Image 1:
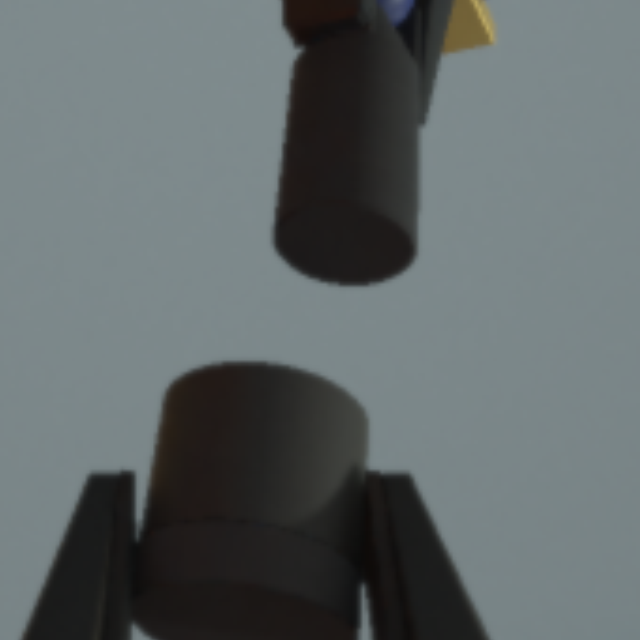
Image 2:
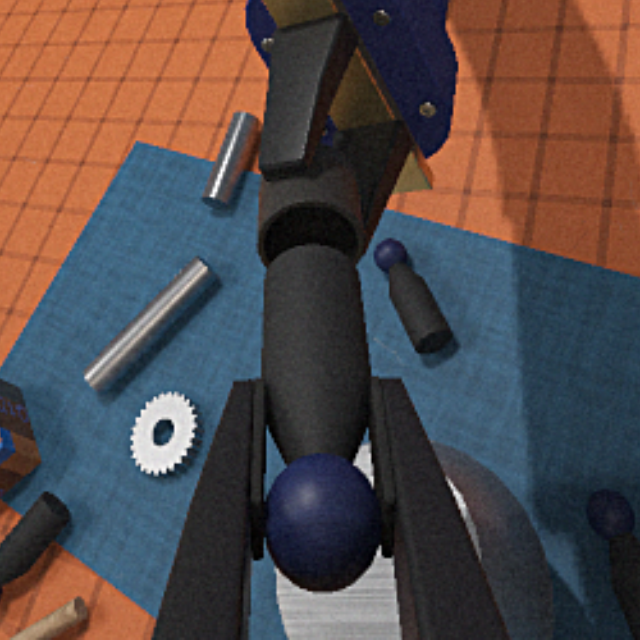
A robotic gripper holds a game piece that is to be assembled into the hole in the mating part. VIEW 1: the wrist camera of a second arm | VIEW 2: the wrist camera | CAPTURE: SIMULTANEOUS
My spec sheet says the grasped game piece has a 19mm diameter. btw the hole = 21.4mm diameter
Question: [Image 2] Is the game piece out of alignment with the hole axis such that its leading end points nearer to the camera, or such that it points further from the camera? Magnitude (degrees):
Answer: 0°
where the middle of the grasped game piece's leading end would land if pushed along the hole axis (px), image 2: [309, 213]
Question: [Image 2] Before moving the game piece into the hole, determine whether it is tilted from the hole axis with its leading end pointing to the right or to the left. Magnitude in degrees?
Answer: 0°
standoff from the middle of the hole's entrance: 22.1 mm
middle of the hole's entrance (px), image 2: [310, 244]
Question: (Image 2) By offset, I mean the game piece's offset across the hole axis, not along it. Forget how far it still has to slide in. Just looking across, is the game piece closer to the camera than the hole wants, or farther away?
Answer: closer
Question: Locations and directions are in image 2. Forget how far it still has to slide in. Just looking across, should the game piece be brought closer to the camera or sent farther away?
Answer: farther away
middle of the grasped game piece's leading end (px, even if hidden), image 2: [312, 281]
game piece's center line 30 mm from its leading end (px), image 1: [355, 75]
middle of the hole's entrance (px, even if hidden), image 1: [265, 412]
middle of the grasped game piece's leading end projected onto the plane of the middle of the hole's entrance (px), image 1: [333, 407]
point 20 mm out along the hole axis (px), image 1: [281, 268]
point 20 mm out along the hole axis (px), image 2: [313, 308]
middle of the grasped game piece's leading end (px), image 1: [344, 247]
